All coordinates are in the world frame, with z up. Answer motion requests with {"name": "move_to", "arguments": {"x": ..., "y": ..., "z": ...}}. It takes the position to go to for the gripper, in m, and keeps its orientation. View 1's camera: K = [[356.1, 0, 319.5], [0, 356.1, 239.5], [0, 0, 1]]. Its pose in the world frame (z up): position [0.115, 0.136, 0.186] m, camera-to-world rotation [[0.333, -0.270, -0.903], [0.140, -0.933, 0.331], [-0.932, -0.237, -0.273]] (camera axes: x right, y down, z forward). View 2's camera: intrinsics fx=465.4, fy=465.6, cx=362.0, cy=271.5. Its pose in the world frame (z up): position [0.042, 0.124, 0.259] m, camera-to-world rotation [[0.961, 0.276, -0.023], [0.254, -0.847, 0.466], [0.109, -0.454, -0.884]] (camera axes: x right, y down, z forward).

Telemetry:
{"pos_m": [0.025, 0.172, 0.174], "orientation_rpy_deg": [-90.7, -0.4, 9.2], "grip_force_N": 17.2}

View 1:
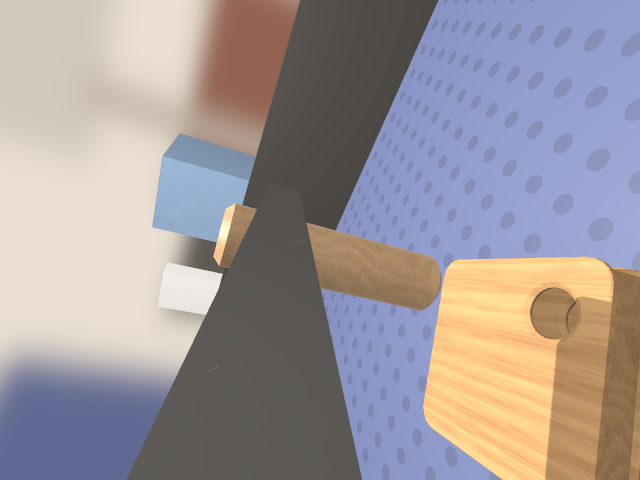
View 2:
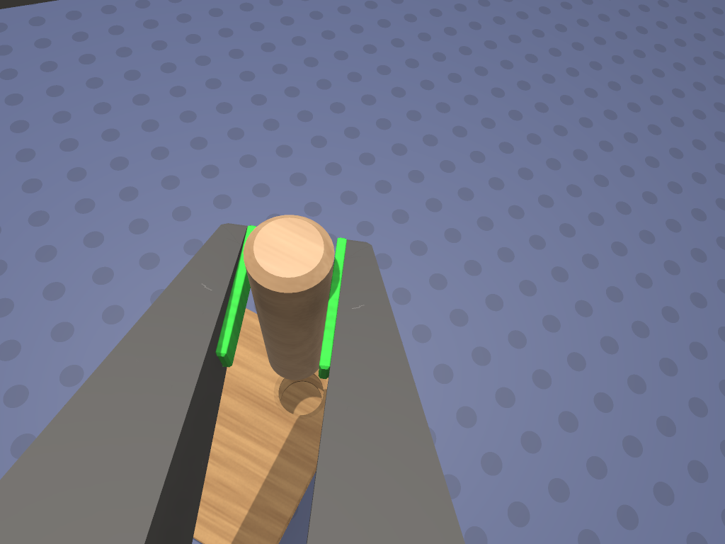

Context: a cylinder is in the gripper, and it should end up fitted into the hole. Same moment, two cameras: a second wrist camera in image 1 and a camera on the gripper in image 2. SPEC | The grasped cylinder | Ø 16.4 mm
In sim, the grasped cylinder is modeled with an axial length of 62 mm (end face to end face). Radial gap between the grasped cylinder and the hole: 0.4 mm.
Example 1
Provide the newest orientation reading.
[-90.7, -0.4, 9.2]

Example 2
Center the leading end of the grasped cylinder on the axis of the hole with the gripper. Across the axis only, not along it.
{"name": "move_to", "arguments": {"x": 0.026, "y": 0.172, "z": 0.174}}
